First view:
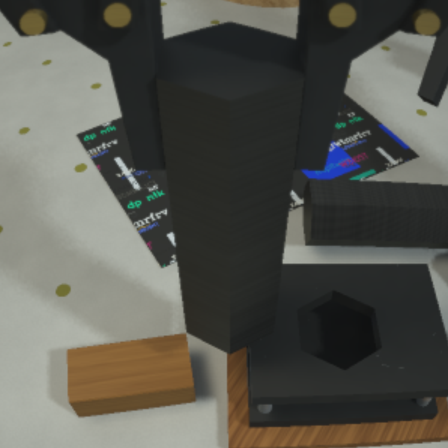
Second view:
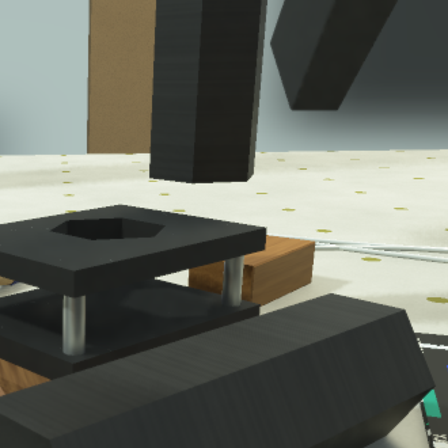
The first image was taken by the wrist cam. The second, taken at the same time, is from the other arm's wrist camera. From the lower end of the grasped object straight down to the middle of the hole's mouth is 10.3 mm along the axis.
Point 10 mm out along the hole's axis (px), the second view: (109, 190)
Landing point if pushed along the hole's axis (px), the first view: (229, 328)
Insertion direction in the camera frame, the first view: [0.00, 0.54, 0.84]
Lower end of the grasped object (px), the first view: (229, 311)
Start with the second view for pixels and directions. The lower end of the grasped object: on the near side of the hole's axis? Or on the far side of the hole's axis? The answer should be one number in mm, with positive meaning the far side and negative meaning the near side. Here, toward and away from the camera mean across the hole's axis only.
27.5
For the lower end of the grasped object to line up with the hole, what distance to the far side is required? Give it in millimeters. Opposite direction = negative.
-27.5
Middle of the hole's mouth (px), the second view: (108, 228)
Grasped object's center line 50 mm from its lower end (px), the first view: (229, 201)
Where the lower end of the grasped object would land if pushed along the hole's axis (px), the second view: (199, 211)
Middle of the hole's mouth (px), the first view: (339, 328)
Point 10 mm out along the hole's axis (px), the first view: (344, 312)
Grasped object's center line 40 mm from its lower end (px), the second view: (210, 28)
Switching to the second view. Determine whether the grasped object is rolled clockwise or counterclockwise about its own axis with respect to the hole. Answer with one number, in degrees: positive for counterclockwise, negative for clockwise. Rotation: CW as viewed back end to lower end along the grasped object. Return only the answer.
-1
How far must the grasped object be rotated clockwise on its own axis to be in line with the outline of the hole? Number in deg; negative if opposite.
-1
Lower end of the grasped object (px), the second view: (201, 176)
